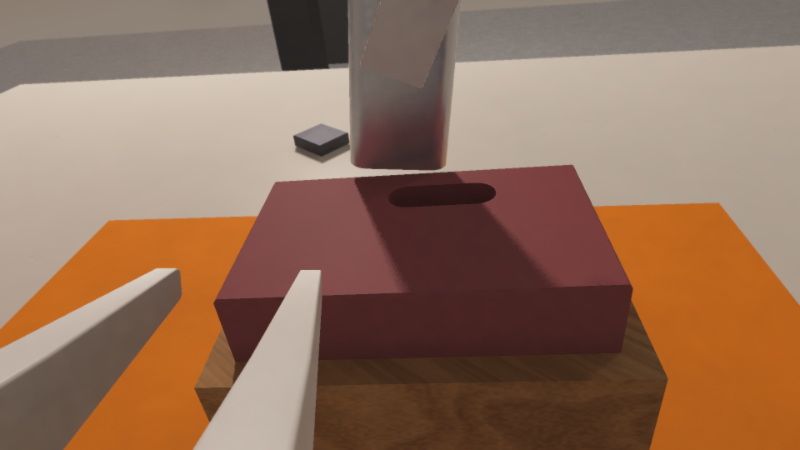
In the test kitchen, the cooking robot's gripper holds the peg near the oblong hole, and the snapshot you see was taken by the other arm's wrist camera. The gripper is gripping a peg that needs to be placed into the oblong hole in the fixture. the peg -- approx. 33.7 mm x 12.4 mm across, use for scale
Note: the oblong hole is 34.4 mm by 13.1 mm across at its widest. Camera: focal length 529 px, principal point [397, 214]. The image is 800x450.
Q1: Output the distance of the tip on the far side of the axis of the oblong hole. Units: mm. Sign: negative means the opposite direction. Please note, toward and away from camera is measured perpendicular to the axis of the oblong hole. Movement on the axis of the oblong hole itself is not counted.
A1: +21.5

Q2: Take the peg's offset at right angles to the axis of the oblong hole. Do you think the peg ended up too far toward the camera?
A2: No

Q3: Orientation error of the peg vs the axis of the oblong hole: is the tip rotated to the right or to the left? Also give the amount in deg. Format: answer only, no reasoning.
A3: left, 7.4 degrees

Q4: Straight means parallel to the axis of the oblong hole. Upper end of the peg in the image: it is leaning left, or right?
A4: right

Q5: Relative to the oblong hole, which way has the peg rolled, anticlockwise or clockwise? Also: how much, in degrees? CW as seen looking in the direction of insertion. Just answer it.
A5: anticlockwise, 3.5 degrees

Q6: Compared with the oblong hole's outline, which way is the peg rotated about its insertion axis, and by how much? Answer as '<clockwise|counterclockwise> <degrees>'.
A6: counterclockwise 3.5
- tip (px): [398, 161]
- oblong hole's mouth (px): [441, 194]
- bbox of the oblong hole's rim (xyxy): [388, 182, 495, 207]
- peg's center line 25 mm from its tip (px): [400, 92]
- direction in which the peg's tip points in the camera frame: [-0.03, 0.84, 0.53]
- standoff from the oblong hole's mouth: 2.3 mm
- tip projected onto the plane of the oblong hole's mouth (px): [398, 167]
